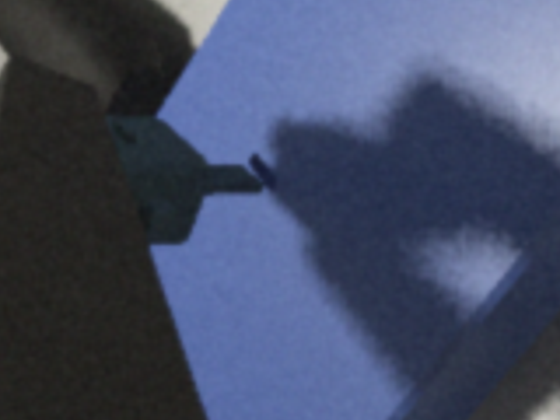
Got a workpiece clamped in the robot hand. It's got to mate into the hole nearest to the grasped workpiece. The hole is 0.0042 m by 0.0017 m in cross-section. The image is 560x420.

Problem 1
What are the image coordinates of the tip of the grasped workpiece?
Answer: (251, 179)

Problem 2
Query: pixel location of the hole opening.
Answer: (262, 171)

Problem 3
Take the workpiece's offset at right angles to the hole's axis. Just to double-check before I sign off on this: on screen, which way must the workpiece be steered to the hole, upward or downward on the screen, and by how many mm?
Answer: Upward, 1 mm

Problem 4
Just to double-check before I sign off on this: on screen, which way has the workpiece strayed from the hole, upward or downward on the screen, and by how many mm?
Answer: Downward, 1 mm

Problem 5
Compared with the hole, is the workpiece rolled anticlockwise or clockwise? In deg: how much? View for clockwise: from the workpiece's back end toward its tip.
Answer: Can't tell exactly from this view: somewhere between 11° clockwise and 19° anticlockwise. I'd look again from closer, or from another side.

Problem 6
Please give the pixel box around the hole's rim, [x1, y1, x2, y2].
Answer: [247, 151, 278, 193]

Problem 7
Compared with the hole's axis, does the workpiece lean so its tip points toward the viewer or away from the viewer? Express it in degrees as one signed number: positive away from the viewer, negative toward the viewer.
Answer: 0

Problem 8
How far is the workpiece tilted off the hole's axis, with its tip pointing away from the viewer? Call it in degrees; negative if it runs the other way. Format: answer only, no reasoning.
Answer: 0

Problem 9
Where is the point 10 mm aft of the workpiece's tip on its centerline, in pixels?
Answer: (182, 179)

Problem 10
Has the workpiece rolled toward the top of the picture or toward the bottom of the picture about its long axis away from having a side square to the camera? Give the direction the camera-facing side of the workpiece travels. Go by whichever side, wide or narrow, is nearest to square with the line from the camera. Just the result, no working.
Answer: down

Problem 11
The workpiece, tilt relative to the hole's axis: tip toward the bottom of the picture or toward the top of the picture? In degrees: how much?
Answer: 0°

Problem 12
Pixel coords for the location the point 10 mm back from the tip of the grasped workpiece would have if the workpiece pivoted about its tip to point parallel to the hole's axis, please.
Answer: (182, 179)

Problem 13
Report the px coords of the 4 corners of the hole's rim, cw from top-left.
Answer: (254, 151), (278, 181), (270, 193), (247, 162)

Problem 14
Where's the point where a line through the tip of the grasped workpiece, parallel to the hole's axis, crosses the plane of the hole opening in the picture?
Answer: (268, 179)
